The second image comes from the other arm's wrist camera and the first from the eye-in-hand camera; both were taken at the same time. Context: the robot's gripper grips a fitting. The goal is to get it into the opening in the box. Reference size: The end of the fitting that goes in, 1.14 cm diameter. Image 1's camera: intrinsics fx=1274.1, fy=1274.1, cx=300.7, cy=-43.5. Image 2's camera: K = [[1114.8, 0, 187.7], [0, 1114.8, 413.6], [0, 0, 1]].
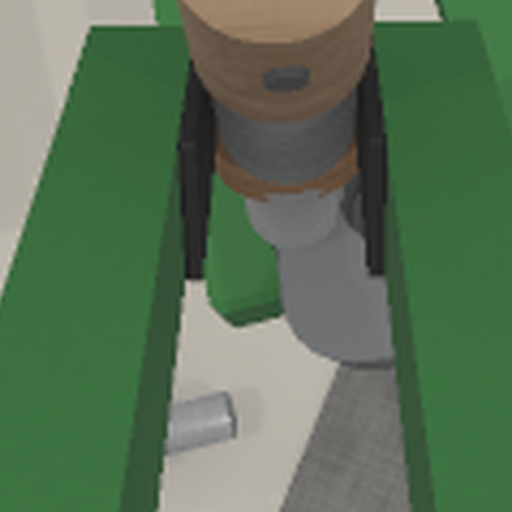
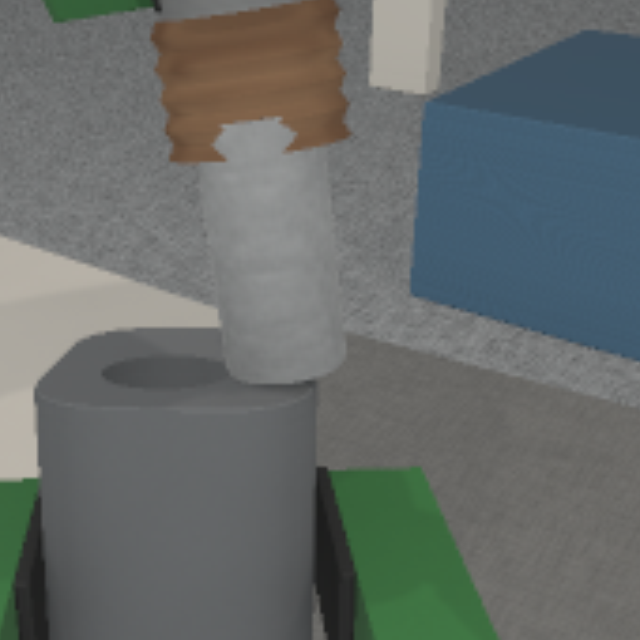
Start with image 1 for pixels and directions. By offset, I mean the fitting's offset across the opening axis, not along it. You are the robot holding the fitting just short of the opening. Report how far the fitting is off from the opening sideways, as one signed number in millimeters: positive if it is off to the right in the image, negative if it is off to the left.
-11.5 mm
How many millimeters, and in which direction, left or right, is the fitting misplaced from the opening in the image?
11.5 mm, left
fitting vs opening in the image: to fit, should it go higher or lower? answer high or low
high
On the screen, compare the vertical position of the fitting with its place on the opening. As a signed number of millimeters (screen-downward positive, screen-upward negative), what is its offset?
+1.3 mm
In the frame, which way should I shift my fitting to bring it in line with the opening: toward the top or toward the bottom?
top
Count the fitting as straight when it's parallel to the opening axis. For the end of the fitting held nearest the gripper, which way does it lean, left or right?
right
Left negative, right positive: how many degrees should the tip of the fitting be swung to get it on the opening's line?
6°
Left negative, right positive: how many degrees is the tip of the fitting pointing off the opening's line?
-6°
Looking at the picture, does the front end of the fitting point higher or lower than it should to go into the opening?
lower
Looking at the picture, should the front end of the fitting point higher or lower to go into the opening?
higher
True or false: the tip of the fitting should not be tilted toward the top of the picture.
False
